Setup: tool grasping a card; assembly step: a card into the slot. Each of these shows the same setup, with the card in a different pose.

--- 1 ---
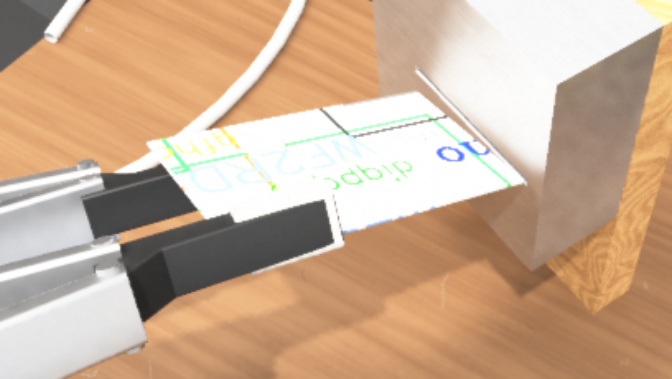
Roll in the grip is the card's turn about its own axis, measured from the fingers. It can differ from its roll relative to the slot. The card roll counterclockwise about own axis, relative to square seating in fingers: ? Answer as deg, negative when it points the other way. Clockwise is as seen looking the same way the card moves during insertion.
-19
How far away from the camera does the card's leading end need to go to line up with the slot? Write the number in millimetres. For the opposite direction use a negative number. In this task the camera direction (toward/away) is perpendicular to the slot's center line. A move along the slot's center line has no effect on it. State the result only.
2
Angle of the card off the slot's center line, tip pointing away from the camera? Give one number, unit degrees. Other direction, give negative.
14
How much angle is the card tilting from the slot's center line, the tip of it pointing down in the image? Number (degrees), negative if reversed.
13
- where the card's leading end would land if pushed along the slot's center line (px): (475, 129)

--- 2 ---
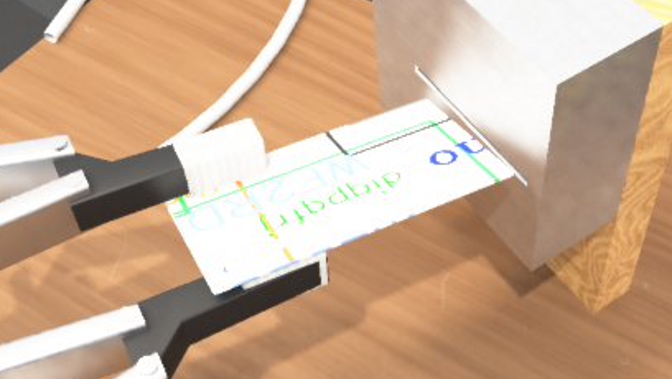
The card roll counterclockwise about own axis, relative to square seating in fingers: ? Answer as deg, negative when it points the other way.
19
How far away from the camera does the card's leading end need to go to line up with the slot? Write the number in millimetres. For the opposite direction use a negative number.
2
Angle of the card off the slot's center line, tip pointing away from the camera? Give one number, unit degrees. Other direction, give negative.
-1
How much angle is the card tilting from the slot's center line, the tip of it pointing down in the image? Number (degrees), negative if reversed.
8
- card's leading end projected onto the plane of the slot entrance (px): (474, 129)

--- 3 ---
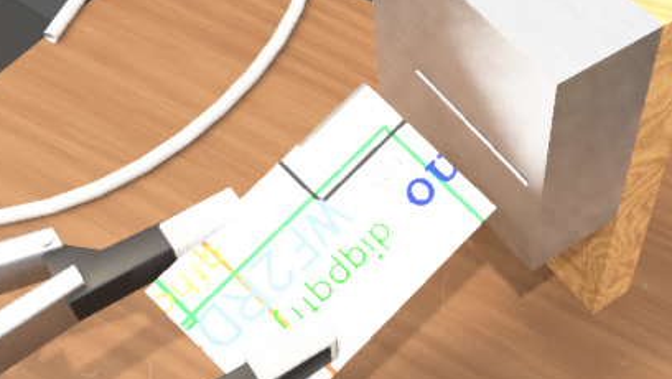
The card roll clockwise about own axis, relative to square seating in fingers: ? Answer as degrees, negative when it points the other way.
17
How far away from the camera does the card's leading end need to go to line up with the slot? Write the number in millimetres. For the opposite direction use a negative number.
0
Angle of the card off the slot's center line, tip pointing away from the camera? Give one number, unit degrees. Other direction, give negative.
-10
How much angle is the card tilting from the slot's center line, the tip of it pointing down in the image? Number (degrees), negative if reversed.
-16
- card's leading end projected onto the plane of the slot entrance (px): (468, 122)

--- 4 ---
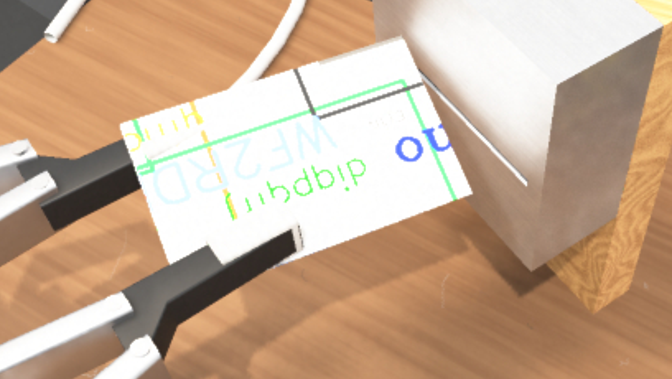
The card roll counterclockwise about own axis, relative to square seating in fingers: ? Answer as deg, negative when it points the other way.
-20
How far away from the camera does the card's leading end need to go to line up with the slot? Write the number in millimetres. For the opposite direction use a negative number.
-3
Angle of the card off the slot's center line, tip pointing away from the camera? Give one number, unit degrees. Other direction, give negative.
-7
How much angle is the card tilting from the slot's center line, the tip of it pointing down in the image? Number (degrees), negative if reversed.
9
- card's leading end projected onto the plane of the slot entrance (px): (453, 103)

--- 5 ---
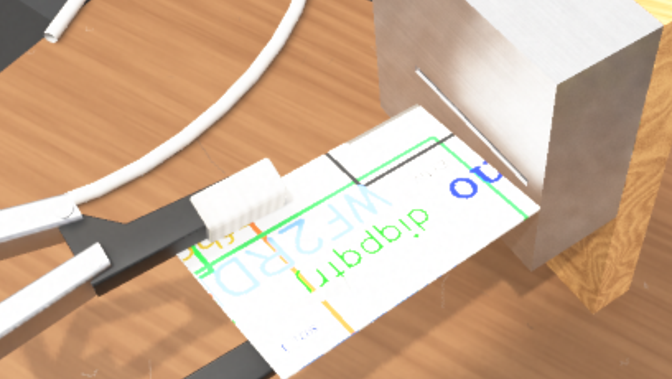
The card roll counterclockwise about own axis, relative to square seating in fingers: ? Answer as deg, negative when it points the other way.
24
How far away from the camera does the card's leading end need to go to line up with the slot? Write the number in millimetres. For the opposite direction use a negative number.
4
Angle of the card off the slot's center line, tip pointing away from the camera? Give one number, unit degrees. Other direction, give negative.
7
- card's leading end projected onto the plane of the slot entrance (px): (489, 146)
